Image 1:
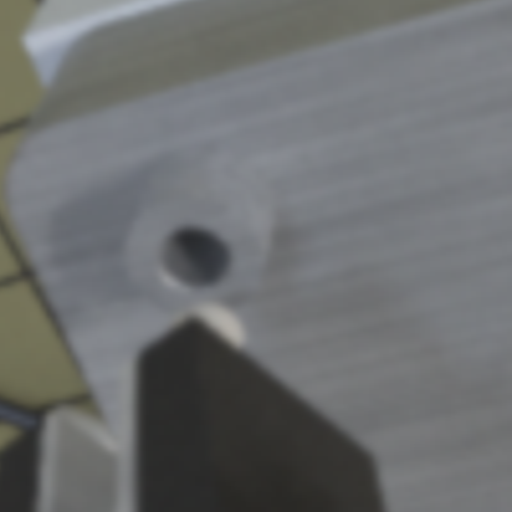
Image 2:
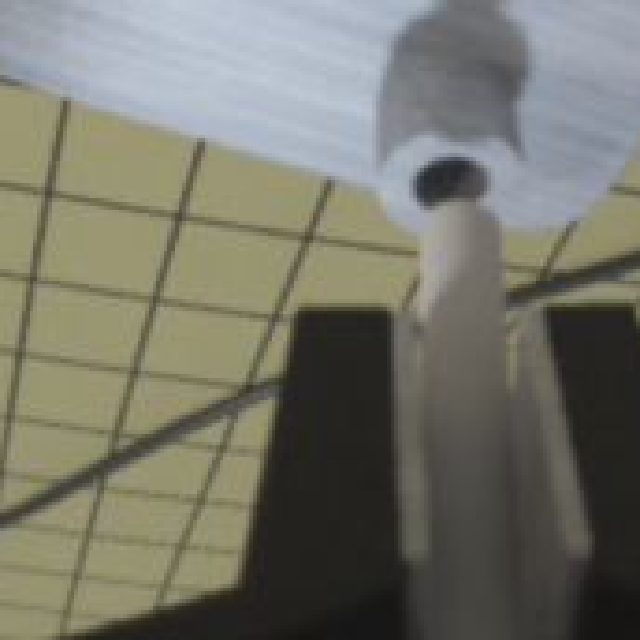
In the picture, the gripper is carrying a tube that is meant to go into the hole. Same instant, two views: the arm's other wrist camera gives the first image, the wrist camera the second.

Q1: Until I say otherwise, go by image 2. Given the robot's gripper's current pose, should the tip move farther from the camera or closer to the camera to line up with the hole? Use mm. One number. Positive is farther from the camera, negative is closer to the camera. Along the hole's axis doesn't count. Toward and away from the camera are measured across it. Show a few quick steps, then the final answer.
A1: Image 2: tip at [460, 229], hole at [452, 186]
Image 1: tip at [206, 334], hole at [193, 259]
Let g be the gap along the axis, d the offset away from image 2's camera, and s the offset to the right in image 2
s ≈ 0.4 mm
In image 2 it looks 3.5 mm out along the axis: 0.68 g + 0.73 d = 3.5
In image 1 it looks 6.3 mm out along the axis: 0.52 g - 0.4 d + 0.76 s = 6.3
Solving: g = 8.9 mm, d = -3.5 mm
So: 3.5
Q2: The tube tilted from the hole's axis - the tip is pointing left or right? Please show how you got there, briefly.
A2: Tip at [460, 229]
30 mm back along its center line: [468, 552]
If it were straight, that would be at [487, 551]
The difference has a component of 18.7 px left
At about 15.44 px/mm, that's 18.7 / 15.44 = 1.2 mm
Its back end leans asin(1.2 / 30) = 2° that way, so its tip points right
So: right
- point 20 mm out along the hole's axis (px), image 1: [161, 377]
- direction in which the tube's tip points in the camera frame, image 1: [0.13, -0.45, 0.88]
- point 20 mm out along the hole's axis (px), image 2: [466, 363]
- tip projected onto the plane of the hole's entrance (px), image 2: [454, 156]
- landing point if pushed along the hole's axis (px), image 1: [218, 284]
